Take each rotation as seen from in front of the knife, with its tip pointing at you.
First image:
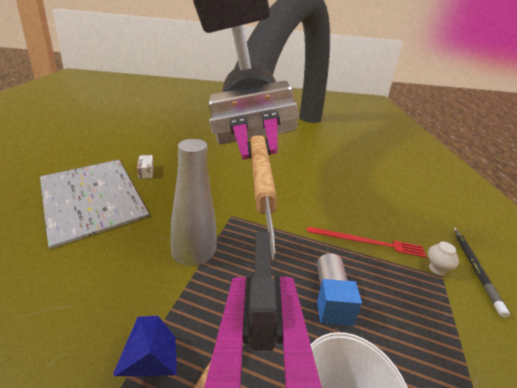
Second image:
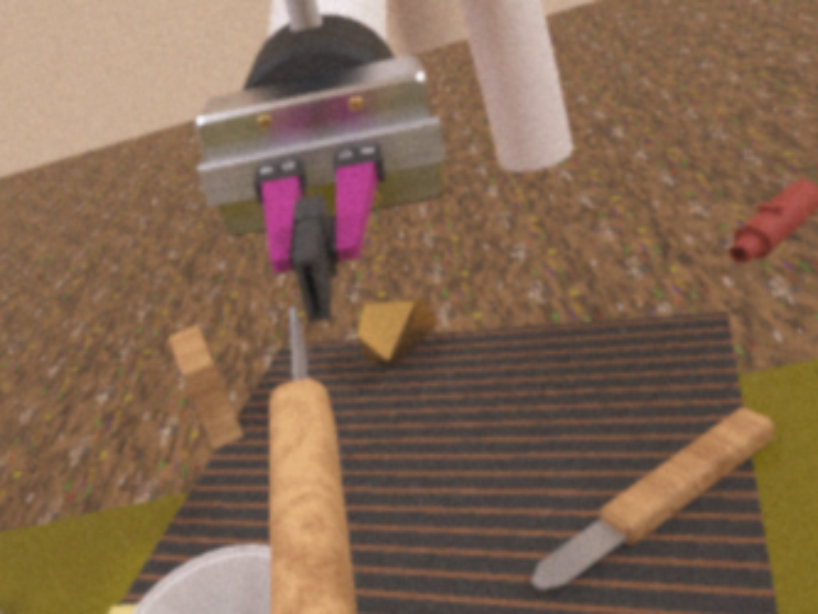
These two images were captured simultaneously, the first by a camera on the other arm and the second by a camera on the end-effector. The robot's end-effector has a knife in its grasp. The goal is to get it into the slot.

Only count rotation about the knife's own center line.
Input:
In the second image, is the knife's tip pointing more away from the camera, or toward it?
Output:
away

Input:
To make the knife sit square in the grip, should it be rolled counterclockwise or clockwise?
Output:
counterclockwise
